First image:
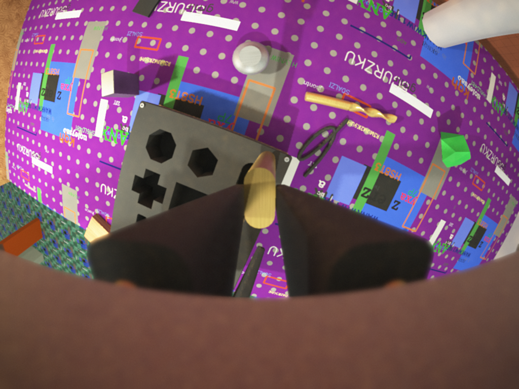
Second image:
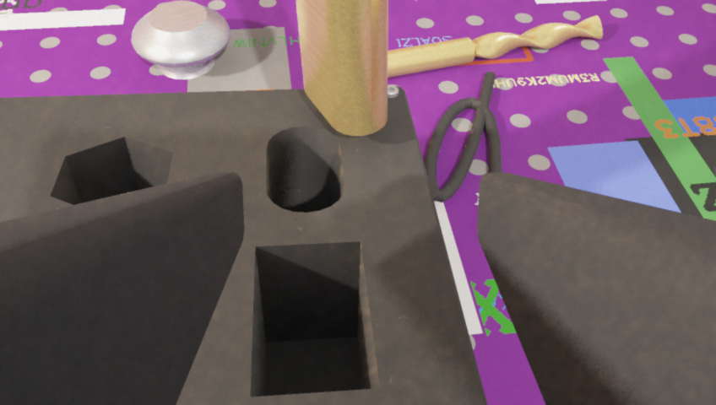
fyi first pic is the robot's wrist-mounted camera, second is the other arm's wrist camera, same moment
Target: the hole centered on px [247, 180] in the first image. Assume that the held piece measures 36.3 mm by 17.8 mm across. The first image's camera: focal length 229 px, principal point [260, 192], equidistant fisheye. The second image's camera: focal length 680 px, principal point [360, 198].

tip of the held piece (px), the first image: [266, 168]
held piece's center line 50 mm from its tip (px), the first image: [264, 176]
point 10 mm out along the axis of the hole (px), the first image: [247, 182]
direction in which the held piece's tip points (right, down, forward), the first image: [0.06, -0.26, 0.96]
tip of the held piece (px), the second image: [344, 101]
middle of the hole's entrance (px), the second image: [304, 166]
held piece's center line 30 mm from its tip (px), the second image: [340, 15]
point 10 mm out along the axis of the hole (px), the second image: [303, 138]
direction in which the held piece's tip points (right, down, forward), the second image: [0.02, 0.72, 0.69]
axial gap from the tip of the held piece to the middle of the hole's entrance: 8 mm
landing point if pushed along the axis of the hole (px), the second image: [344, 122]
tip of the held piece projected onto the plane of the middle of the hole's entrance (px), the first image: [266, 167]
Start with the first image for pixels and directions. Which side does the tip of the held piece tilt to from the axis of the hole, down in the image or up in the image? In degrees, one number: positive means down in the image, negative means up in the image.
-1
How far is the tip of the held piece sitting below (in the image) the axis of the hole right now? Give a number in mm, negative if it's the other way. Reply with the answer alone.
-15
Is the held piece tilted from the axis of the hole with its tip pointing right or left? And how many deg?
right, 4°
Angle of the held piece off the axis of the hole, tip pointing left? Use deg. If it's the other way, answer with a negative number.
-4
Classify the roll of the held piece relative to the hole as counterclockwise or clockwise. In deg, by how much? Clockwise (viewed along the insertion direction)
counterclockwise, 22°
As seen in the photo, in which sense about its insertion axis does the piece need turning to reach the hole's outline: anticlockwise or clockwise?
clockwise
